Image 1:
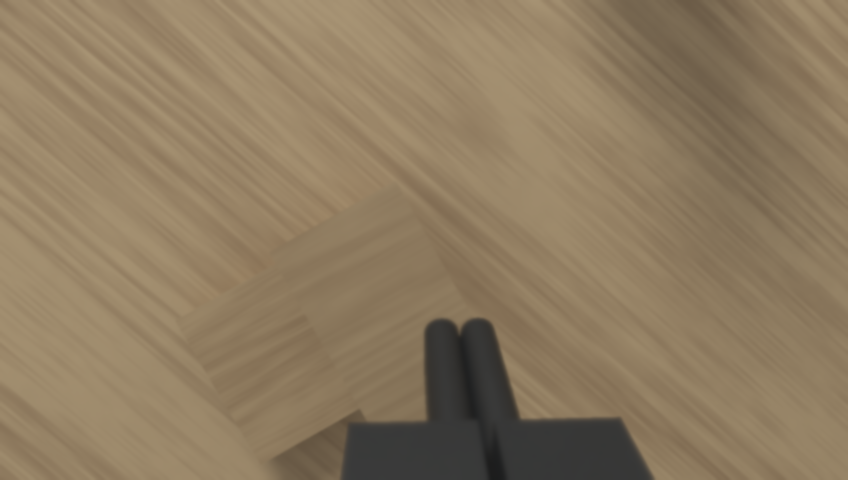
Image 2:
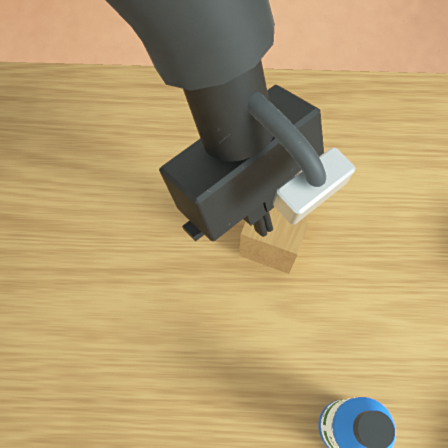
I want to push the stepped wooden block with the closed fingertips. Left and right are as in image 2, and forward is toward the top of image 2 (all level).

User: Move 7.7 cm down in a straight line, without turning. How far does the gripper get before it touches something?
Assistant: About 1.5 cm
